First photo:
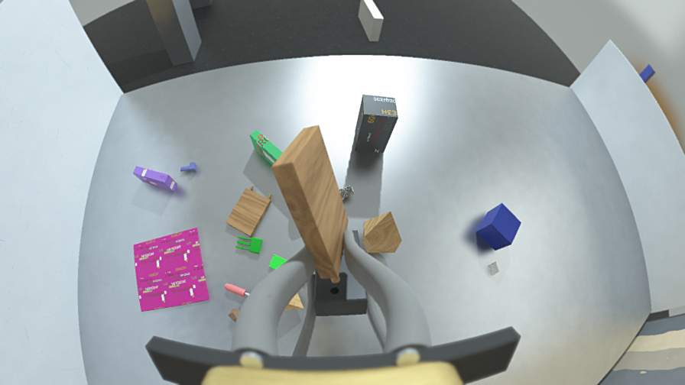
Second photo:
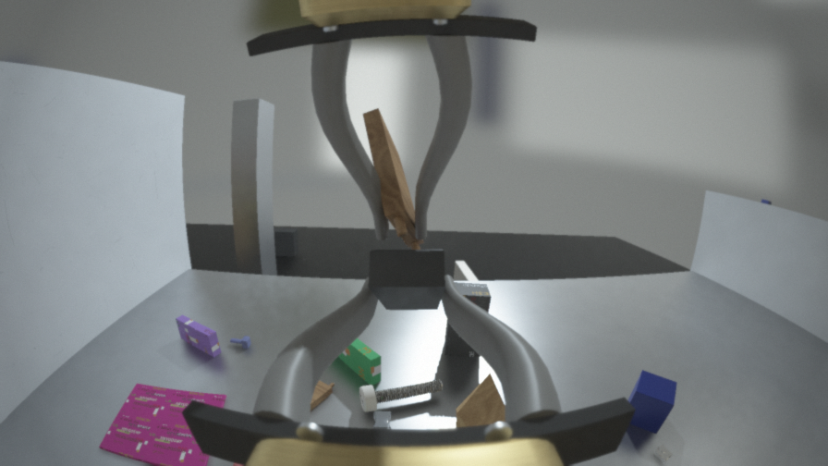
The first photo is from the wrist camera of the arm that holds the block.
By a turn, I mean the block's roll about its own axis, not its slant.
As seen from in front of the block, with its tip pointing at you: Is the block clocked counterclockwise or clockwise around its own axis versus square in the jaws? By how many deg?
10° counterclockwise
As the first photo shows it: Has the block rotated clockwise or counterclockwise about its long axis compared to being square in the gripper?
clockwise
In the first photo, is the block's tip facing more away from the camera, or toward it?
away
